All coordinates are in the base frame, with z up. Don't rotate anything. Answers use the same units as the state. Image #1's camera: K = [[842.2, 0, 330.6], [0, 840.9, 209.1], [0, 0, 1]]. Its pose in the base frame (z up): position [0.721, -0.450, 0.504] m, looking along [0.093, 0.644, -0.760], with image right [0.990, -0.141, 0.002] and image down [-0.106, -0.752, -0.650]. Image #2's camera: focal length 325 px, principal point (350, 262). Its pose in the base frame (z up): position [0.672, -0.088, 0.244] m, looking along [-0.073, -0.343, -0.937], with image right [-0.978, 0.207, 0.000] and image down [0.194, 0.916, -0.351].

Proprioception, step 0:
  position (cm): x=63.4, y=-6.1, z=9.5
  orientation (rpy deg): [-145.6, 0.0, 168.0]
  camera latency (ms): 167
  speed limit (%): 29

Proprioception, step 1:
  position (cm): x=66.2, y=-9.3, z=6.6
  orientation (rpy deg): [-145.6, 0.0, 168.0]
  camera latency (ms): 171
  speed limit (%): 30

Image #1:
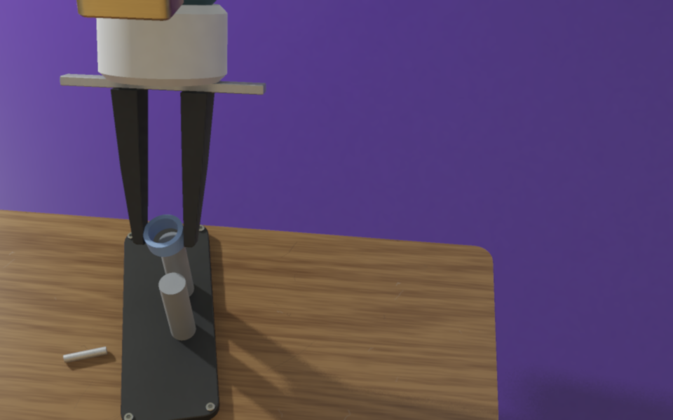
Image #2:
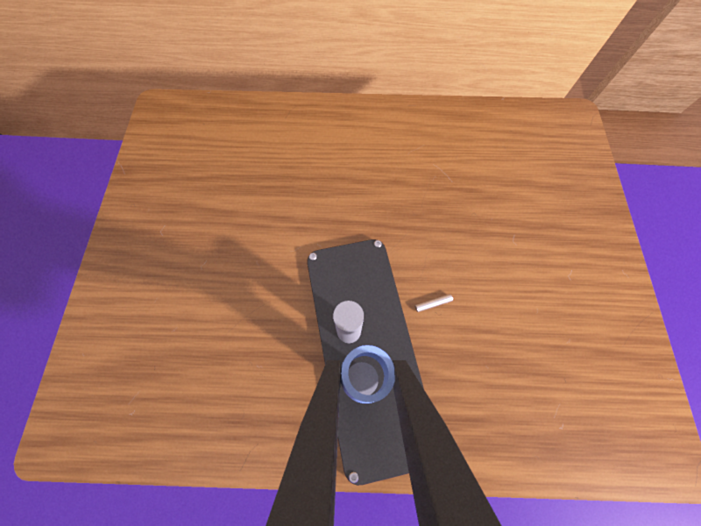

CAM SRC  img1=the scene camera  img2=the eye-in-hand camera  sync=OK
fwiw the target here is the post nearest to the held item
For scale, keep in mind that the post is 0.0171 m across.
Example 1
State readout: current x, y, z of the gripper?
x=66.2, y=-9.3, z=6.6
